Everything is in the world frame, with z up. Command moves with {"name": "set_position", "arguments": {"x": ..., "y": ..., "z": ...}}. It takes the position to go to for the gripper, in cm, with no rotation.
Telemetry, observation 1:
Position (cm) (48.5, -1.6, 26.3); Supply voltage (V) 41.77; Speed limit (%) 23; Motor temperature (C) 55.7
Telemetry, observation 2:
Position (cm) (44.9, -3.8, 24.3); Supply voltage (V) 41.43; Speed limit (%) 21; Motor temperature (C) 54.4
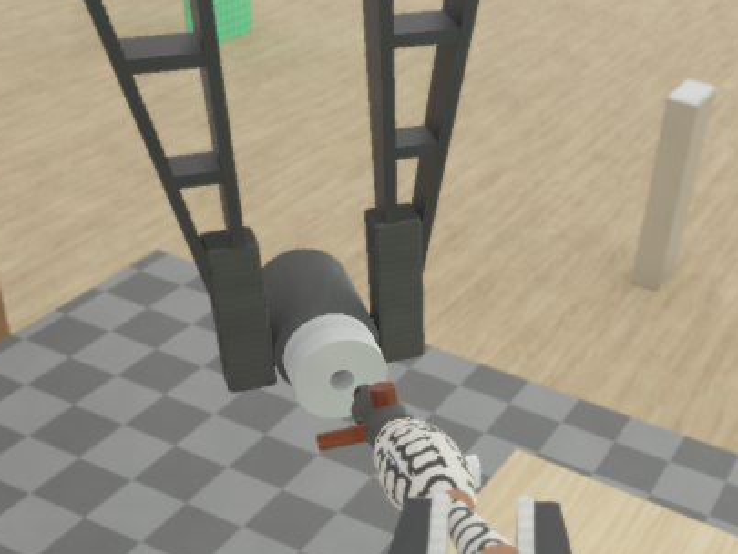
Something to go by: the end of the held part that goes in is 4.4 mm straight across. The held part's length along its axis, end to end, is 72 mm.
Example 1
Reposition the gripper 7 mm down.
{"name": "set_position", "arguments": {"x": 44.9, "y": -3.8, "z": 23.6}}

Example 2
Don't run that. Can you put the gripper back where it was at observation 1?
{"name": "set_position", "arguments": {"x": 48.5, "y": -1.6, "z": 26.3}}

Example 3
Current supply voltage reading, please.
41.43 V
